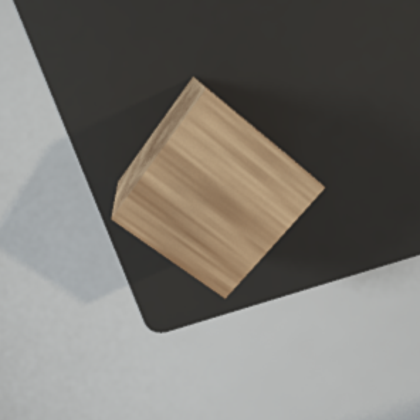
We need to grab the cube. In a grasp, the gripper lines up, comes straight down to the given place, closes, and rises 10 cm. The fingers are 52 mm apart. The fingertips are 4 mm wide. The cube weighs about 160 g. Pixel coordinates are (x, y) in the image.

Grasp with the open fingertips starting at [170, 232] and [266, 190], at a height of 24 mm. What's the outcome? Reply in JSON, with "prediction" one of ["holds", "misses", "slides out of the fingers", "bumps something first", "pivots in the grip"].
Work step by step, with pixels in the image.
Way in: a finger hits the cube at [287, 209].
Answer: {"prediction": "bumps something first"}
